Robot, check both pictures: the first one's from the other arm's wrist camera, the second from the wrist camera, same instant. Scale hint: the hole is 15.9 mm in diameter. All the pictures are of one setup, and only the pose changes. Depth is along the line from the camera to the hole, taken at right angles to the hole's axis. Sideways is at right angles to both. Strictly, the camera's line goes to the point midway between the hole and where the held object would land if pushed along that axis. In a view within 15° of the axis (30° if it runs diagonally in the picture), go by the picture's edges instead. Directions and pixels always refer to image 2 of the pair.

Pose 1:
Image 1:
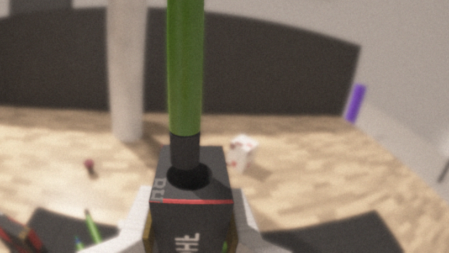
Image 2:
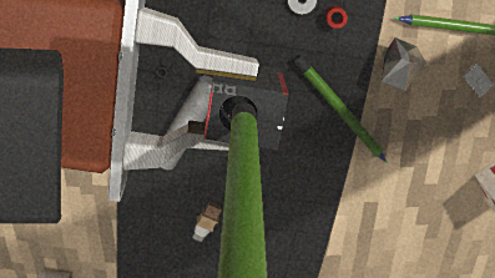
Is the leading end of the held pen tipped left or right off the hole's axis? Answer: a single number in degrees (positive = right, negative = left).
0
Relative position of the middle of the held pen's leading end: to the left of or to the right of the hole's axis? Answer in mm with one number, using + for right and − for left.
+2.3
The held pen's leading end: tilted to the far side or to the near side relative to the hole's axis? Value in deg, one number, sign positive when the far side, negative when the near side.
0
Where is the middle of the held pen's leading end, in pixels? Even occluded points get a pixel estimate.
(243, 113)
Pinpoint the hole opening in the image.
(238, 114)
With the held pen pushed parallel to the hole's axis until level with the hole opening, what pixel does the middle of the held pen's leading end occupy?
(243, 111)
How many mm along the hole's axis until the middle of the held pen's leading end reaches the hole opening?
3.4 mm

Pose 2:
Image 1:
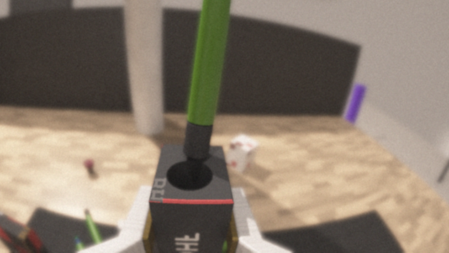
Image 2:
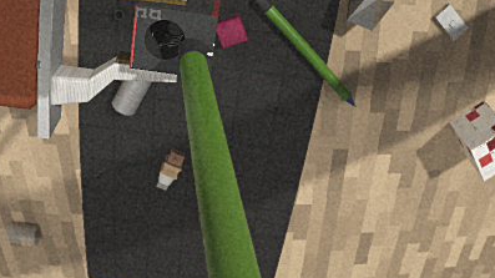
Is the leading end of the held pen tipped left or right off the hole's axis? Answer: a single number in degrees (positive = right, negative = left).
-11
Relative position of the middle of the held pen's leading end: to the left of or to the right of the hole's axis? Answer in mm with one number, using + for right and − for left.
+10.6
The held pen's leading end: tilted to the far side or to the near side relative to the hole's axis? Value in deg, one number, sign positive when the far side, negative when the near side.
-4
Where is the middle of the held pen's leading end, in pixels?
(190, 49)
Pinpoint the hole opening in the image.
(164, 39)
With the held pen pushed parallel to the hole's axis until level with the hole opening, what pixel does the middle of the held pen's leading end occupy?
(190, 48)
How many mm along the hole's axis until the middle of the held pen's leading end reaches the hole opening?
0.9 mm

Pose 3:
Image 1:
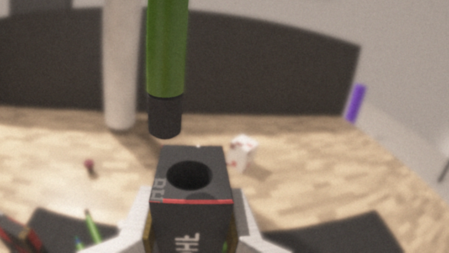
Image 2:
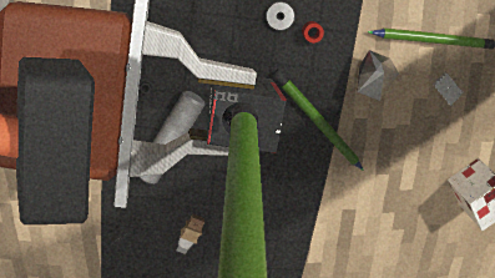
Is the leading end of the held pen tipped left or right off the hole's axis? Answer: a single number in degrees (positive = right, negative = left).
+5
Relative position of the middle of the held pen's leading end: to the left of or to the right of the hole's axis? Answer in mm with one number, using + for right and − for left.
+2.4
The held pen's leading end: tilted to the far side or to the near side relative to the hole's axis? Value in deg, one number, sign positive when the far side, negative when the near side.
-1
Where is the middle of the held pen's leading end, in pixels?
(243, 113)
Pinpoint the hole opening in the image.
(239, 119)
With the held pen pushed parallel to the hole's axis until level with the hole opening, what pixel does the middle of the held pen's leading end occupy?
(240, 103)
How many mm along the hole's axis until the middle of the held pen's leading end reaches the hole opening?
17.1 mm

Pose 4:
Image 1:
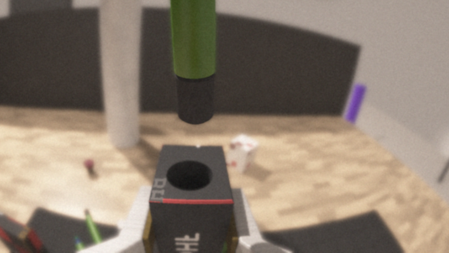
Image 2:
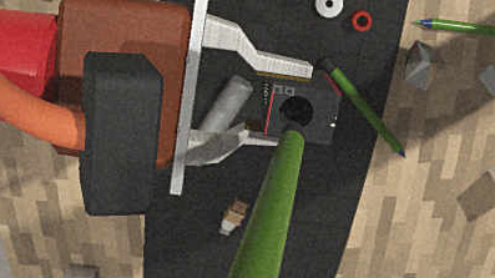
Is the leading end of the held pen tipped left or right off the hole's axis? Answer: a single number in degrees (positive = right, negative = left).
+8
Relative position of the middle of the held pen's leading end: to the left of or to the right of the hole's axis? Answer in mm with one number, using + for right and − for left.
-3.4
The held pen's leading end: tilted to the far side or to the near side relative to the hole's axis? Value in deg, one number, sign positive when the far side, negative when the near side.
+7
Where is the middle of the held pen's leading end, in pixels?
(294, 132)
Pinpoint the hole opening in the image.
(296, 112)
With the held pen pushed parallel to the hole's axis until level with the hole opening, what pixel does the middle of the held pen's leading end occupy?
(289, 114)
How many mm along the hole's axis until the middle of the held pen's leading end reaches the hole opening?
23.7 mm

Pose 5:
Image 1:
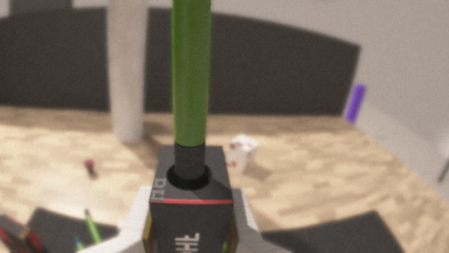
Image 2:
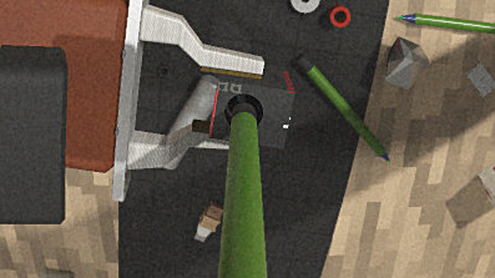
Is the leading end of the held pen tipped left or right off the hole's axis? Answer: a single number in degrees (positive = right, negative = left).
0
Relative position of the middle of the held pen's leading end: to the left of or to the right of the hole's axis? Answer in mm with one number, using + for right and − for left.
0.0
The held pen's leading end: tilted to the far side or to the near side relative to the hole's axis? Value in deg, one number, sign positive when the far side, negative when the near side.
0
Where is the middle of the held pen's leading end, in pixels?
(243, 113)
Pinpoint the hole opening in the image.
(243, 112)
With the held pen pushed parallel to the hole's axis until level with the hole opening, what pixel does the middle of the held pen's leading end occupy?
(243, 112)
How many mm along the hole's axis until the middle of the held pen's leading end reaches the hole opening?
1.3 mm
